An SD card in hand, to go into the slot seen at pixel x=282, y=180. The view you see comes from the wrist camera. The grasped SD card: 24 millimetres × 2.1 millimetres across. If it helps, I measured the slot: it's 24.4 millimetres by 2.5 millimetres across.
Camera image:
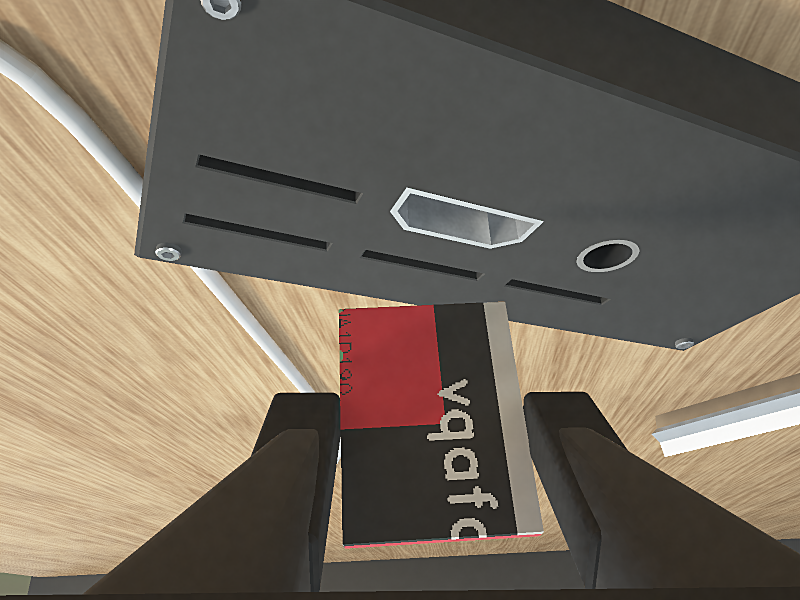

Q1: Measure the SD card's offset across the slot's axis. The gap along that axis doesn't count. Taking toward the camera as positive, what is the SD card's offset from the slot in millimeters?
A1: -4.6 mm

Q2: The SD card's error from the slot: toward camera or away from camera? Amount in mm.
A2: Away from camera, 4.6 mm.

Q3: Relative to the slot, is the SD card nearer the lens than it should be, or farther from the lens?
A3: Farther

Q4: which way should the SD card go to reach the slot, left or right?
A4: left

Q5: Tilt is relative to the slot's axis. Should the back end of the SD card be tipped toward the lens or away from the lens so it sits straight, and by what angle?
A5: Away from the lens, 1.8°

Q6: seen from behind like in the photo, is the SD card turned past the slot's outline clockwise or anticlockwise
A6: anticlockwise
